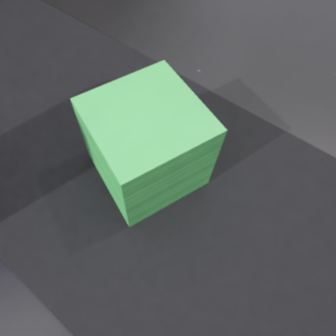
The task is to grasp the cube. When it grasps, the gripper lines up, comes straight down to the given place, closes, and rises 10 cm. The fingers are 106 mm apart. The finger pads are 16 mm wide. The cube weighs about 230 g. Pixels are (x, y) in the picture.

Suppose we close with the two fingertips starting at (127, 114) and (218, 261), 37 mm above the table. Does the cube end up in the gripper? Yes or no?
No
